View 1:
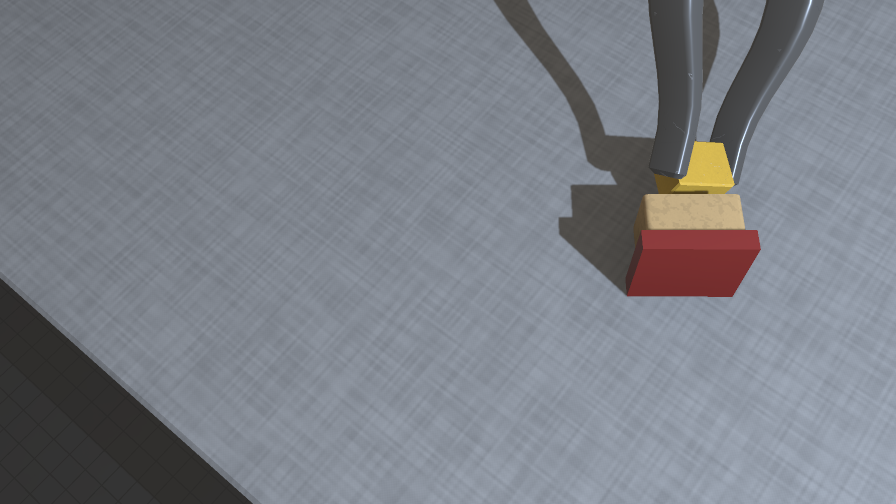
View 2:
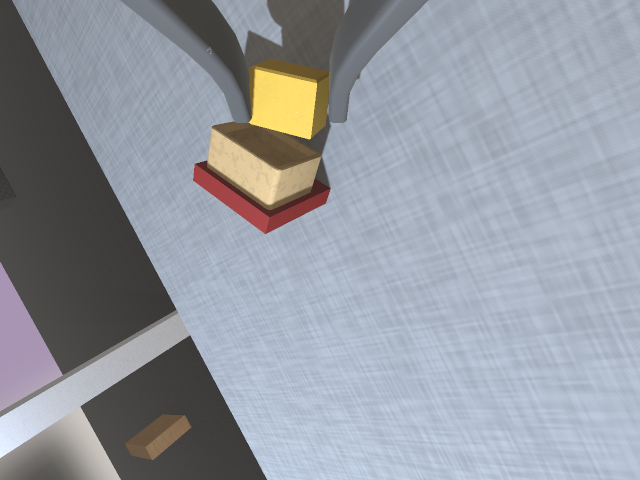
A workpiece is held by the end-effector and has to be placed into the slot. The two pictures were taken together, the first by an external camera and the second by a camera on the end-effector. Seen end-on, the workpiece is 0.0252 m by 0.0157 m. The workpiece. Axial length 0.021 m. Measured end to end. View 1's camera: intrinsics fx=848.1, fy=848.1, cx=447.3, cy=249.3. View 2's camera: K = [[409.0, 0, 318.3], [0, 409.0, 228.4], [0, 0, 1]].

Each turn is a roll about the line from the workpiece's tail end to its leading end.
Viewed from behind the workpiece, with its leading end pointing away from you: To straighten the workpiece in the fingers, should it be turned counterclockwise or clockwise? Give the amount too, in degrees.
20° counterclockwise
